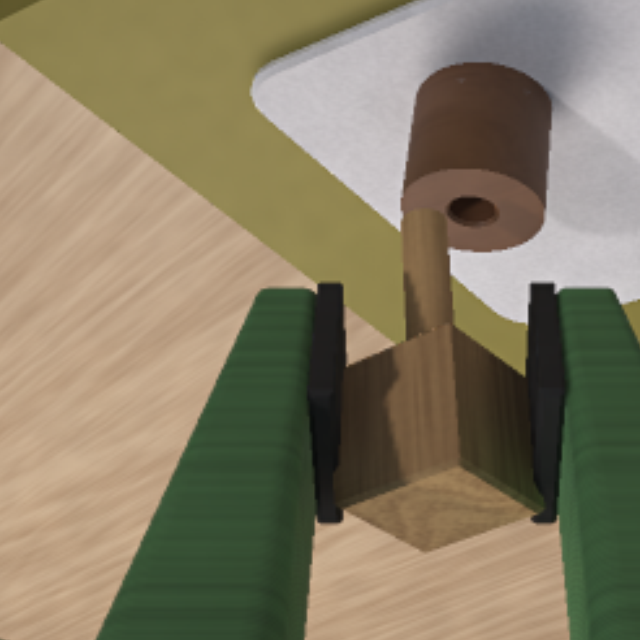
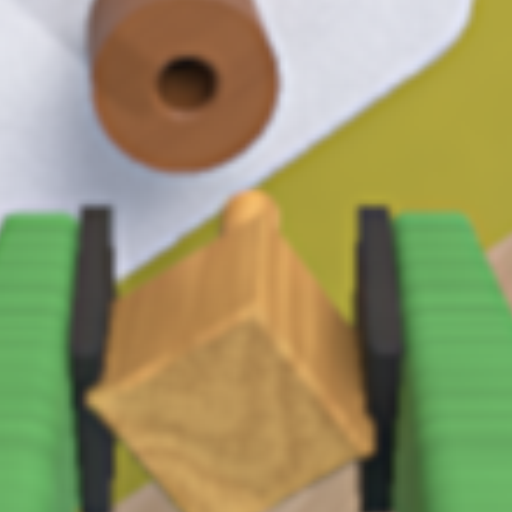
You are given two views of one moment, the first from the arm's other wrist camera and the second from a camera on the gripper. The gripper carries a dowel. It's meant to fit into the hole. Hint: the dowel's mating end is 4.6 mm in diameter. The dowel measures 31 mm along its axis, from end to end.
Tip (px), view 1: (423, 222)
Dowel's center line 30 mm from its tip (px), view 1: (440, 502)
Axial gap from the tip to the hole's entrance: 7.5 mm
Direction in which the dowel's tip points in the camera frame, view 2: [0.05, -0.36, 0.93]
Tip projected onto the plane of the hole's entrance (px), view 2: (240, 179)

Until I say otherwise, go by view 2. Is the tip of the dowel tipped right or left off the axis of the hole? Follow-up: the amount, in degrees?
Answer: Right, 9°

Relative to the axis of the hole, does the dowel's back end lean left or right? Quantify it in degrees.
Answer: Left, 9°
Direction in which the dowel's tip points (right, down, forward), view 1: [-0.05, -0.78, 0.63]
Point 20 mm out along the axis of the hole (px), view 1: (455, 378)
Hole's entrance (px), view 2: (186, 86)

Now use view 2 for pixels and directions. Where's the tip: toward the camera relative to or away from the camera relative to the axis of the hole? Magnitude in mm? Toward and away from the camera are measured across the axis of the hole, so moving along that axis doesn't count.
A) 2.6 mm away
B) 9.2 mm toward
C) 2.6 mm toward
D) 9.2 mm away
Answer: D
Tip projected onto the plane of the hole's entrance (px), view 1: (431, 161)
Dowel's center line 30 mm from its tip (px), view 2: (230, 423)
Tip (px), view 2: (250, 216)
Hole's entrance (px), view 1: (472, 212)
